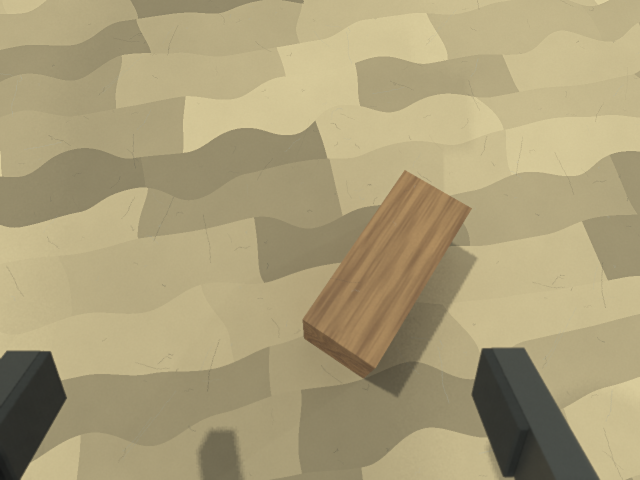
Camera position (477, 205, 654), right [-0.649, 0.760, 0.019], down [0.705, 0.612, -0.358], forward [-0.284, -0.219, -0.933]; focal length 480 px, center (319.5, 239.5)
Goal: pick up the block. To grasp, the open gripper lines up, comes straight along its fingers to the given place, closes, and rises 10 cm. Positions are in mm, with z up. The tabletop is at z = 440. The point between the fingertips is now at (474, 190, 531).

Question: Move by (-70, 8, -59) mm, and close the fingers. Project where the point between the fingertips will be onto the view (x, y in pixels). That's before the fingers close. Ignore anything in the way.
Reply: (414, 264)

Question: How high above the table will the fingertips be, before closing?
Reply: 32 mm

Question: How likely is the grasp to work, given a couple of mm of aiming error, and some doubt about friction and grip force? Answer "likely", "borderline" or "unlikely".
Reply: likely

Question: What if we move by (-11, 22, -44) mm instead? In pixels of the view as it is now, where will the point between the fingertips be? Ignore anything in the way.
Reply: (353, 404)

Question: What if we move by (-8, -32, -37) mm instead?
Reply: (224, 301)
